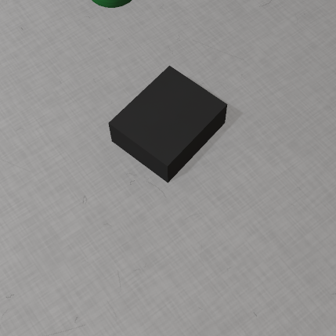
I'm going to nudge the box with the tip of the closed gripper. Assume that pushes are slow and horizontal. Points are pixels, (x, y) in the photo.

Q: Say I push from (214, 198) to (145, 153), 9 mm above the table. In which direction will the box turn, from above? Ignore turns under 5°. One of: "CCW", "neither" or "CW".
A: CW
